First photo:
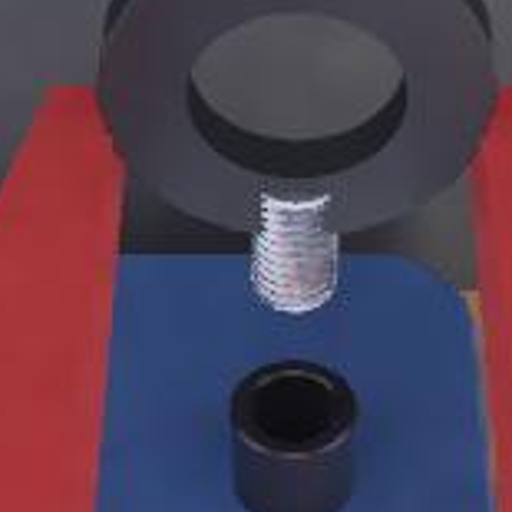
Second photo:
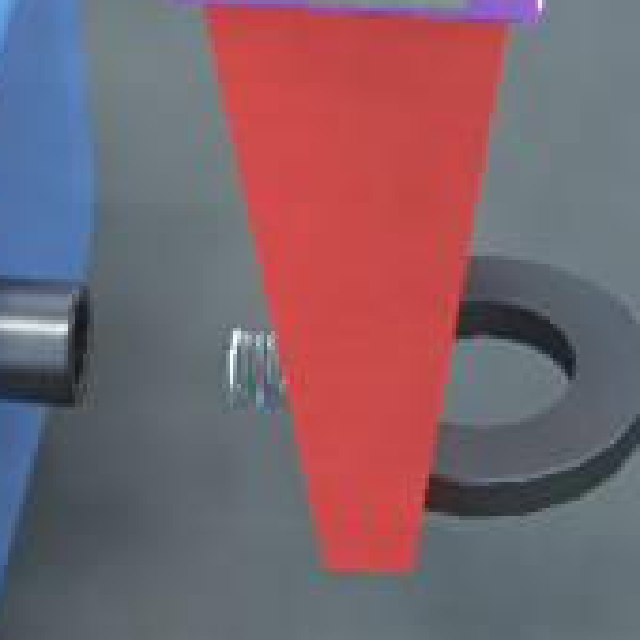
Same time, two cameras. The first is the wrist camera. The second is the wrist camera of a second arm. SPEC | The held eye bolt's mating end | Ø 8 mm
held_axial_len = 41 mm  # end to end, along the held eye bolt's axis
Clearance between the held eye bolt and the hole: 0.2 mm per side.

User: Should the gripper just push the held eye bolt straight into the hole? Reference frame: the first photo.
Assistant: No. Swing the held eye bolt's back end 2° farther from the camera, pivoting on its leading end. Move the held eye bolt 2 mm closer to the camera. Then slide it straight in.
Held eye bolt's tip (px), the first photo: (294, 281)
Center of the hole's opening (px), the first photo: (293, 405)
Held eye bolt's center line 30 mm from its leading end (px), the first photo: (297, 27)
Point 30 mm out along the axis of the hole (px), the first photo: (293, 170)
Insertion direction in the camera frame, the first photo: [0.00, 0.78, 0.62]
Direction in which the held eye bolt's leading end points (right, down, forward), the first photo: [-0.01, 0.76, 0.65]
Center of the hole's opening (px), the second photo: (81, 344)
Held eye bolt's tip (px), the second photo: (234, 367)
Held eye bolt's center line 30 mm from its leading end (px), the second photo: (539, 383)
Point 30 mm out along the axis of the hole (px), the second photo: (387, 366)
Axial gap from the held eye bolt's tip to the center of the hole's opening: 15 mm
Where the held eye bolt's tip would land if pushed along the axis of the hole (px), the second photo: (82, 356)
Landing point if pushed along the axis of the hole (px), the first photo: (294, 393)
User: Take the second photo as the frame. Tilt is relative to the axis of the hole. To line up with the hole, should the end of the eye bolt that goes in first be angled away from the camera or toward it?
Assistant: toward
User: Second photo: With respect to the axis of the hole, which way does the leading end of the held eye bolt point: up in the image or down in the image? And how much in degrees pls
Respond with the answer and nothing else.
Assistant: Down, 1°
